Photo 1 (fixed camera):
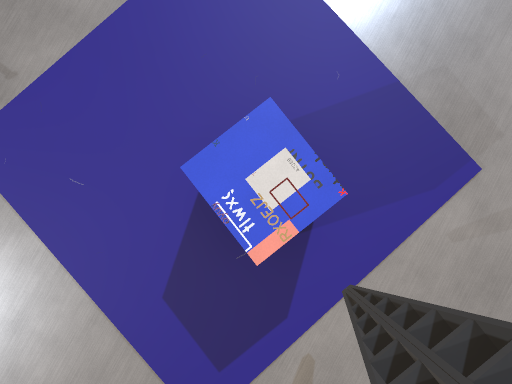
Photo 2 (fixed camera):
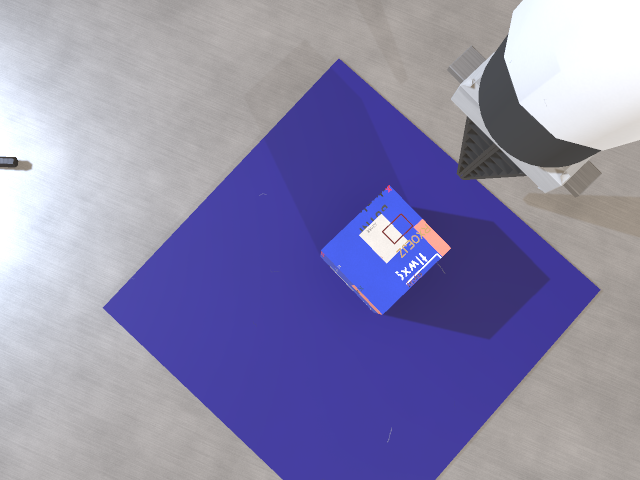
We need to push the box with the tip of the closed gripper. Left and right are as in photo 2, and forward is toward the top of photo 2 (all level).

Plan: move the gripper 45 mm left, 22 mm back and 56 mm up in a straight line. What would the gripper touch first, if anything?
Nothing
